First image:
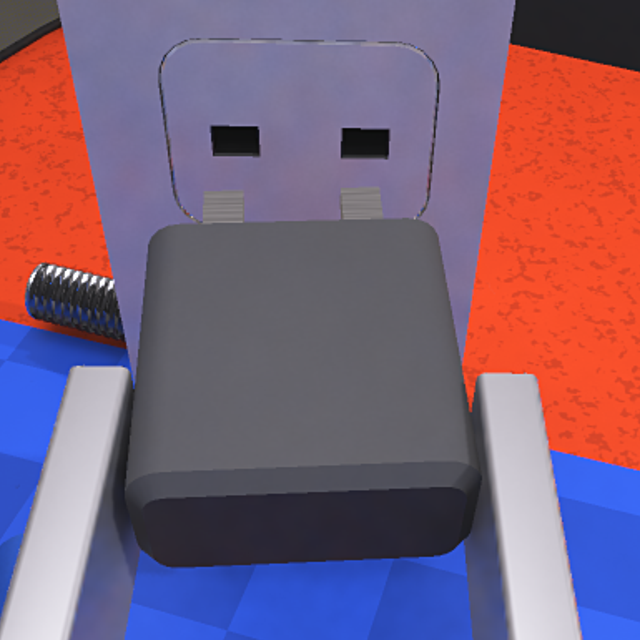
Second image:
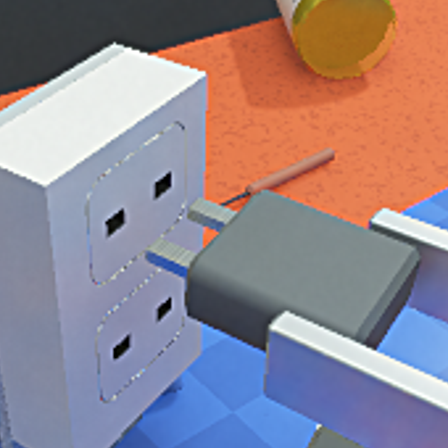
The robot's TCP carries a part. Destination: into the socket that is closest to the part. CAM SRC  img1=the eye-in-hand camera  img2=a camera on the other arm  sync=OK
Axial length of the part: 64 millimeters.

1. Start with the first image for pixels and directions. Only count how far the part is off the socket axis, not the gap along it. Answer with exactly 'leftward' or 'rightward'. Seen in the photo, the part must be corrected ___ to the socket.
rightward

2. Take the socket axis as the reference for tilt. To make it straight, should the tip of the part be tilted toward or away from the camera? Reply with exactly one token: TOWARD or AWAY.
AWAY

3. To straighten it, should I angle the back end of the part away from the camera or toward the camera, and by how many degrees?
Toward the camera, 3 degrees

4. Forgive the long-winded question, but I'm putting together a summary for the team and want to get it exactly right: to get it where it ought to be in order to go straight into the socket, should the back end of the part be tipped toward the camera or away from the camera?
Toward

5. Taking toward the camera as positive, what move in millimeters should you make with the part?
2.7 mm

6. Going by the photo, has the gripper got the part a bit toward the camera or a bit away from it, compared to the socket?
A bit away from the camera, 2.7 mm.

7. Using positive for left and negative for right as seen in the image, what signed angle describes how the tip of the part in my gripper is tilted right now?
4°
